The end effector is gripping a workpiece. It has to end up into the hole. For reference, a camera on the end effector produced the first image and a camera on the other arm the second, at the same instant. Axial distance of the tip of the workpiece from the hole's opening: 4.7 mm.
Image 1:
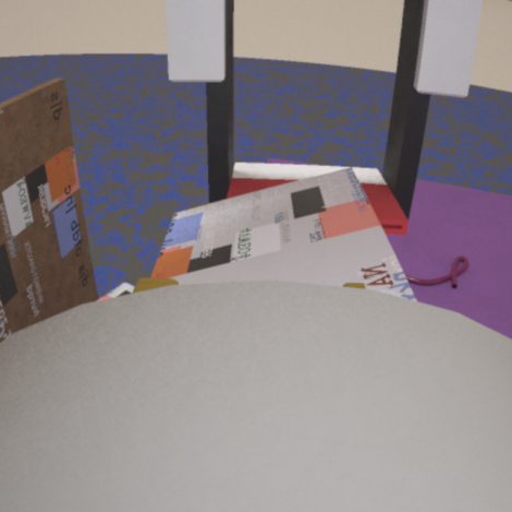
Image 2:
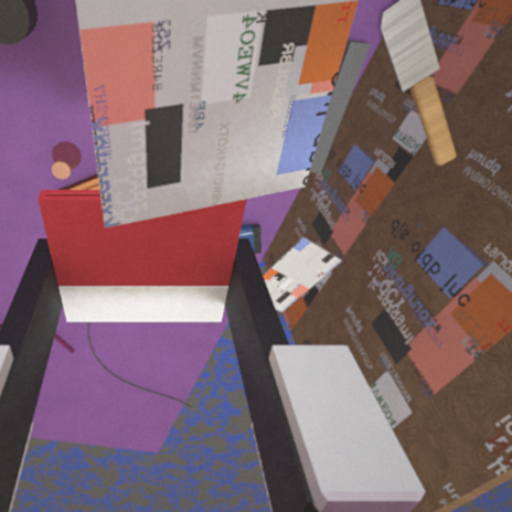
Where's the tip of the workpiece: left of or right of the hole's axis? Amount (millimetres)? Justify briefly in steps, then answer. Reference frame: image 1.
Tip at (261, 191), hole at (316, 223)
Gap along the axis ≈ 4.7 mm
Pushed straight in, it lands at (262, 185)
Its miss has a component of 51.5 px left
Scale that way ≈ 3.29 px/mm
Offset = 51.5 / 3.29 = 15.7 mm
Answer: 15.7 mm left
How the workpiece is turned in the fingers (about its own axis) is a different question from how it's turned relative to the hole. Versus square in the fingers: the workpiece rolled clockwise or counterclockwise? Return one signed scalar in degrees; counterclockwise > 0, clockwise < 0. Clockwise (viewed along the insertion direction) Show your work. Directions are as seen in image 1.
Across its tip, its midline runs from (179, 213) to (347, 169)
Square in the fingers, that would run from (174, 189) to (348, 193)
So it's rolled about 17° counterclockwise
Answer: 17
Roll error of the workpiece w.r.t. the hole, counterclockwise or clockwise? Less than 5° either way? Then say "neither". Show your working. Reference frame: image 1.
Across its tip, its midline runs from (179, 213) to (347, 169)
Matched to the hole, that would run from (174, 189) to (348, 193)
So it's rolled about 17° counterclockwise
Answer: Counterclockwise
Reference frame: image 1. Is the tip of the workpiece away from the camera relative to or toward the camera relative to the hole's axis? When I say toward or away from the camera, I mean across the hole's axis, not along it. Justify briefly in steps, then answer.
Image 1: tip at (261, 191), hole at (316, 223)
Image 2: tip at (209, 205), hole at (142, 194)
Let g be the gap along the axis, d the offset away from image 1's camera, and s the offset to the right in image 1
s ≈ -15.7 mm
In image 1 it looks -12.2 mm out along the axis: 0.39 g + 0.91 d + 0.11 s = -12.2
In image 2 it looks -2.9 mm out along the axis: 0.82 g + 0.56 d - 0.05 s = -2.9
Solving: g = 4.8 mm, d = -13.5 mm
Answer: Toward
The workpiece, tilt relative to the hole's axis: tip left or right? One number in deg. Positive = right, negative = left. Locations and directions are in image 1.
-1
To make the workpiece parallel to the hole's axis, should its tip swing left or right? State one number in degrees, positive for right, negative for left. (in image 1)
1
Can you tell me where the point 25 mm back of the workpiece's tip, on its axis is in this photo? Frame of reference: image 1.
(262, 225)
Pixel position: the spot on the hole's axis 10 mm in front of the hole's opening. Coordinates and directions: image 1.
(319, 236)
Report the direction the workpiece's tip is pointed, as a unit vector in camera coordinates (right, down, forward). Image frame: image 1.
[0.00, -0.49, 0.87]
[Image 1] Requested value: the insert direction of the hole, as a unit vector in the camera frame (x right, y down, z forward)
[0.02, -0.47, 0.88]
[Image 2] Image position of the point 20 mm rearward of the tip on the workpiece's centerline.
(217, 129)
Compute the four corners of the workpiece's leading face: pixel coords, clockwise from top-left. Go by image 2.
(110, 225), (298, 186), (300, 188), (111, 227)
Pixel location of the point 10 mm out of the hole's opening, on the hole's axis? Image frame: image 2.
(142, 163)
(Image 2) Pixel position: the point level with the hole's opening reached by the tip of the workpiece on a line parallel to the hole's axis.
(207, 220)
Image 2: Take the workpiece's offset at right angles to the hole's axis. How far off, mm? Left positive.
-18.0 mm
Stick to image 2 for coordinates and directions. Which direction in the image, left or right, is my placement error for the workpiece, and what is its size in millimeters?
Right, 18.0 mm
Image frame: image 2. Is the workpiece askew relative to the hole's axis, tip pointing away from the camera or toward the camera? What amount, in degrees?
1° toward
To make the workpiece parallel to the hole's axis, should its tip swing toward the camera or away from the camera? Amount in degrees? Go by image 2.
1° away
